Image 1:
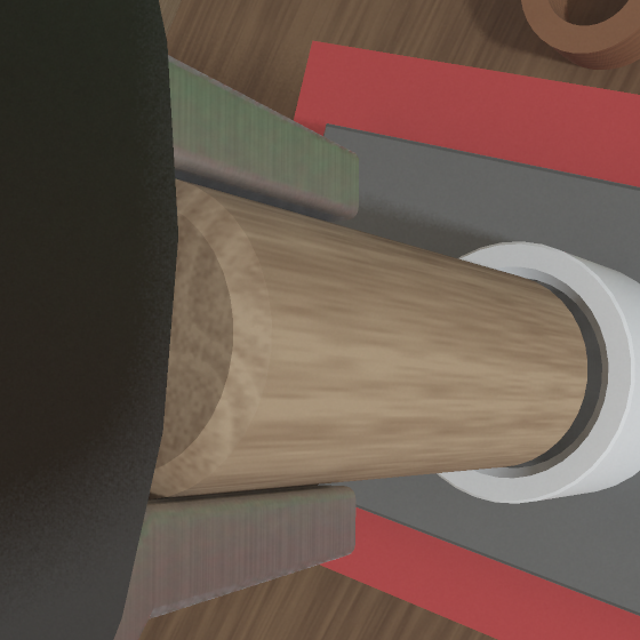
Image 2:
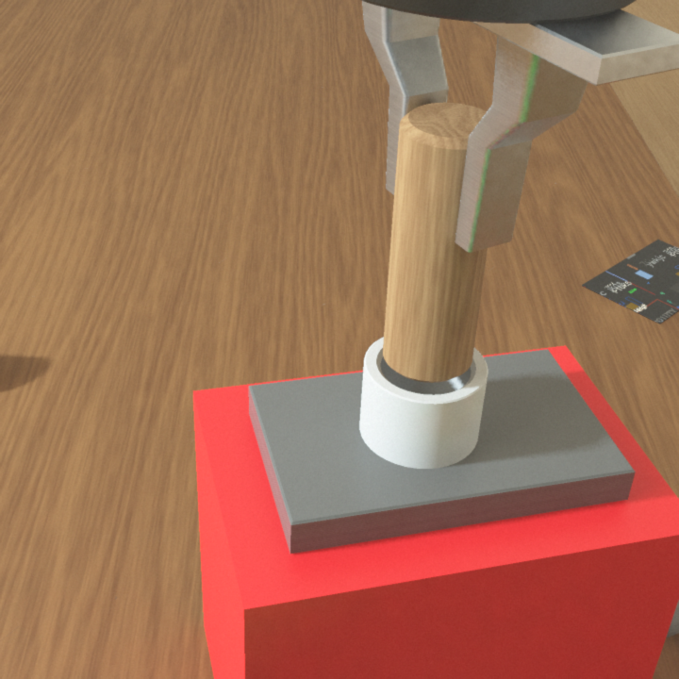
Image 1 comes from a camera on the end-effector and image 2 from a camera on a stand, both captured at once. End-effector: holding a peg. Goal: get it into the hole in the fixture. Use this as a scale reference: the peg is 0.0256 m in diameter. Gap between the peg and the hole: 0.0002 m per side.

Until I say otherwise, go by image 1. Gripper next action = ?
It's lined up and straight, so slide it straight in.
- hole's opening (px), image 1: [507, 372]
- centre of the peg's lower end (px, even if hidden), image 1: [502, 371]
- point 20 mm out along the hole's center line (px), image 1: [439, 365]
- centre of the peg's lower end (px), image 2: [427, 359]
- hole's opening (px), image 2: [426, 363]
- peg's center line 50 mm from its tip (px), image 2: [443, 203]
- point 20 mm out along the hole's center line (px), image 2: [432, 305]
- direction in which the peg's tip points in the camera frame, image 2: [-0.04, 0.82, 0.57]
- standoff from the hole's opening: 1.6 mm
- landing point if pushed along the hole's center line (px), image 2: [426, 364]
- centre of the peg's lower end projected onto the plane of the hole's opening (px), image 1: [506, 371]

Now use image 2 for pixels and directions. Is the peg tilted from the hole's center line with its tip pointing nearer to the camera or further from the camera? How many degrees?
0 degrees
